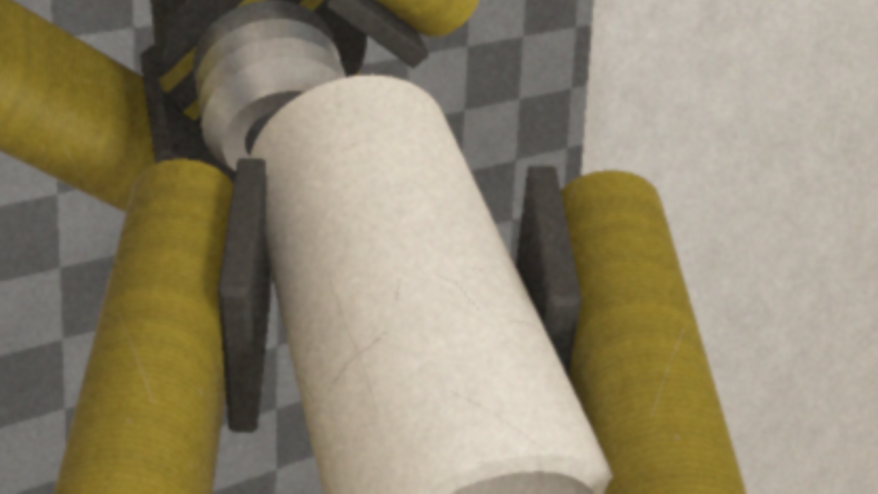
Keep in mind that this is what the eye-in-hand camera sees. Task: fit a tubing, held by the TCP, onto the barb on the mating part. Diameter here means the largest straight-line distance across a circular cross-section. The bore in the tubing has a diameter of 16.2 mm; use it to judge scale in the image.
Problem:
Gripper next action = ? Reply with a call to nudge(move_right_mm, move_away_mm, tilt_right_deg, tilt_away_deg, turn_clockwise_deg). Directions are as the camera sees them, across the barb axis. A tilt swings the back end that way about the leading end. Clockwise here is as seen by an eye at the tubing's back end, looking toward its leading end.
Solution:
nudge(-5.8, 1.4, -2, -1, 0)
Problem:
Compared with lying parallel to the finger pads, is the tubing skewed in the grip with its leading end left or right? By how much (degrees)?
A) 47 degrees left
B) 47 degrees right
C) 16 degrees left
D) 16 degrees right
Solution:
C
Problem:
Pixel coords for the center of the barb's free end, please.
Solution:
(283, 138)
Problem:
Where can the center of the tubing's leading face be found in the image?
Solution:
(348, 153)
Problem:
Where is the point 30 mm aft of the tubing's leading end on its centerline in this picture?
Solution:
(449, 439)
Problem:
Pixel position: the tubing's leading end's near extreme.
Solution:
(330, 79)
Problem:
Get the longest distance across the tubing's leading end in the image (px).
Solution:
204 px
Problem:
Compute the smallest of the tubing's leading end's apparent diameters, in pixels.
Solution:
144 px
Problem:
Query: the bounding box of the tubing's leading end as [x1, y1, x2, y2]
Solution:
[248, 74, 445, 227]
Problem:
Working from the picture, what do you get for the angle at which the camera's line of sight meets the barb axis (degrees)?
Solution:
44 degrees
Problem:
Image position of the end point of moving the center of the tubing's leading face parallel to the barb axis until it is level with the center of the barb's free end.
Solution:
(336, 113)
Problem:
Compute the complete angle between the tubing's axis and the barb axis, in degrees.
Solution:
2 degrees
